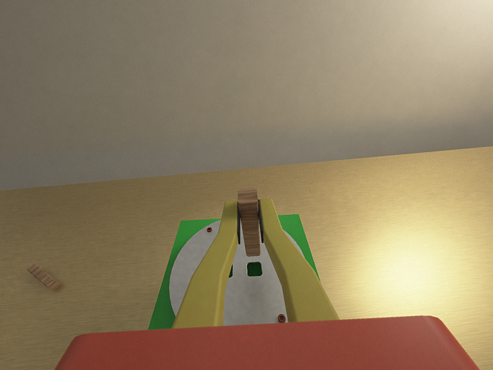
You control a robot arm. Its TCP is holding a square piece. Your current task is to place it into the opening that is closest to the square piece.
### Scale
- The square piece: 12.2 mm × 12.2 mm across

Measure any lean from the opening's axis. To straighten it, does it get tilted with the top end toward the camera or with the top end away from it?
Top away
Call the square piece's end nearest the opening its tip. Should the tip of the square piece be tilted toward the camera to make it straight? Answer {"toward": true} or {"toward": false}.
{"toward": true}
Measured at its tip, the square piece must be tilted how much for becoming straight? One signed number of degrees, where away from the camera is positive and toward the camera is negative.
-5.5°
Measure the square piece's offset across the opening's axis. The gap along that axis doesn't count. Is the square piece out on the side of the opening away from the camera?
Yes
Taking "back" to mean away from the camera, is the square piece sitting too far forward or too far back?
too far back
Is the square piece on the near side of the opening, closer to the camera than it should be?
No
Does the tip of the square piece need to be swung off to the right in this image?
No.
